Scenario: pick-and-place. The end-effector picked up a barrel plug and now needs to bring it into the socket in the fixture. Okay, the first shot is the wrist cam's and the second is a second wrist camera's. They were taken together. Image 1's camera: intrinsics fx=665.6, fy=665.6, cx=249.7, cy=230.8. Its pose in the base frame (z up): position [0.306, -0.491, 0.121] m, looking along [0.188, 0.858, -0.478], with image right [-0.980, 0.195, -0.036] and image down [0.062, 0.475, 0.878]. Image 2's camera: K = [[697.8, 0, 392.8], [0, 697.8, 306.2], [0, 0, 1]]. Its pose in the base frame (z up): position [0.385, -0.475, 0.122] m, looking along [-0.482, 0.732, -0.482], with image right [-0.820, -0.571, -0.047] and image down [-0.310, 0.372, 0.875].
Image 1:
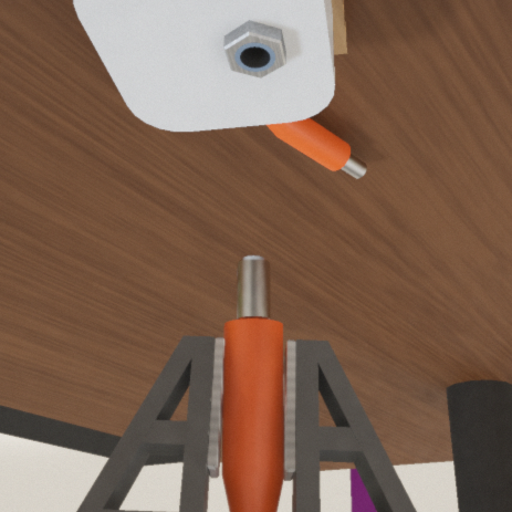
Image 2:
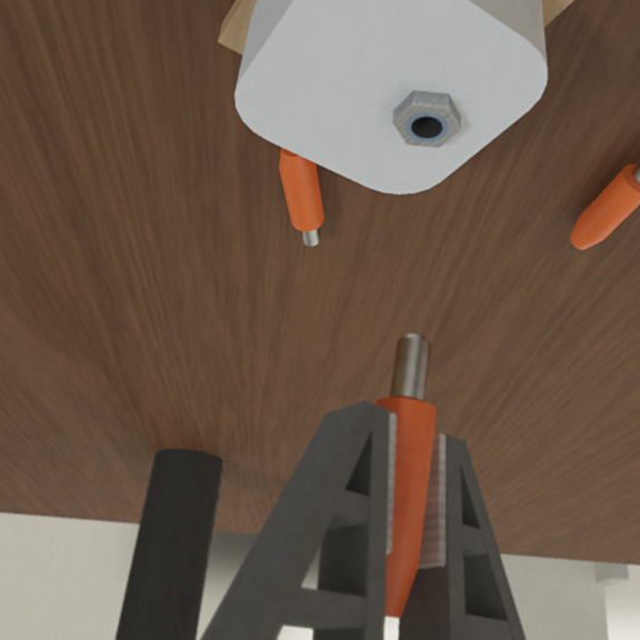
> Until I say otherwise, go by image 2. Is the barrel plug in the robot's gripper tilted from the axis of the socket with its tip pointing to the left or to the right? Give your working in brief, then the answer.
Tip at (415, 338)
20 mm back along its center line: (398, 464)
If it were straight, that would be at (410, 461)
The difference has a component of 12.5 px to the left
At about 6.82 px/mm, that's 12.5 / 6.82 = 1.8 mm
Its back end leans asin(1.8 / 20) = 5° that way, so its tip points to the right
So: Right

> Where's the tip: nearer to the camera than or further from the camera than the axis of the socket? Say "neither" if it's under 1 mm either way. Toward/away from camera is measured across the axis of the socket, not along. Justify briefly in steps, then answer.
Image 2: tip at (415, 338), socket at (426, 127)
Image 1: tip at (253, 259), socket at (255, 57)
Let g be the gap along the axis, d the offset away from image 2's camera, and s the offset to the right in image 2
s ≈ -0.8 mm
In image 2 it looks 32.4 mm out along the axis: 0.73 g + 0.69 d = 32.4
In image 1 it looks 1.2 mm across the axis (right is positive): 0.75 d + 0.66 s = 1.2
Solving: g = 42.2 mm, d = 2.3 mm
So: Further

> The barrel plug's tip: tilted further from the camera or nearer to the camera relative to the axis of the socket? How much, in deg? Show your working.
If it were straight, the barrel plug would be seen about 64° from end-on
It's seen about 71° from end-on
Its back end leans 71 - 64 = 7° further from the camera, so its tip points nearer to the camera
So: Nearer, 7°

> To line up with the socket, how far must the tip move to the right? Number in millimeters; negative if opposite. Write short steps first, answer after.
Tip at (415, 338), socket at (426, 127)
Gap along the axis ≈ 42.4 mm
Pushed straight in, it lands at (422, 136)
Its miss has a component of 4.1 px to the left
Scale that way ≈ 5.36 px/mm
Offset = 4.1 / 5.36 = 0.8 mm
So: +0.8
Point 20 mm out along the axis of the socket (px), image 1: (251, 141)
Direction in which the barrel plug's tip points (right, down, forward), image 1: [0.00, -0.94, 0.34]
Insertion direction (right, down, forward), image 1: [0.04, -0.88, 0.48]
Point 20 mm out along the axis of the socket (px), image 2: (423, 215)
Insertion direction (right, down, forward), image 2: [0.05, -0.88, 0.48]
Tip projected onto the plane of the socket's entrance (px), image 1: (260, 65)

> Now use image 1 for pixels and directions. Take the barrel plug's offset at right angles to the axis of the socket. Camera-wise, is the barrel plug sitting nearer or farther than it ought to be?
farther

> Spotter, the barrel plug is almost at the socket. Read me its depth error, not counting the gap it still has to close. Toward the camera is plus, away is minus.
-2.1 mm
